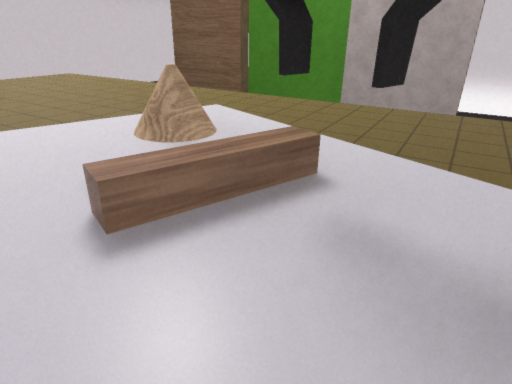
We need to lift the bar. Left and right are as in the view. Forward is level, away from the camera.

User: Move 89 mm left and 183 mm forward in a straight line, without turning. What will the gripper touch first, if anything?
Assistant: Nothing
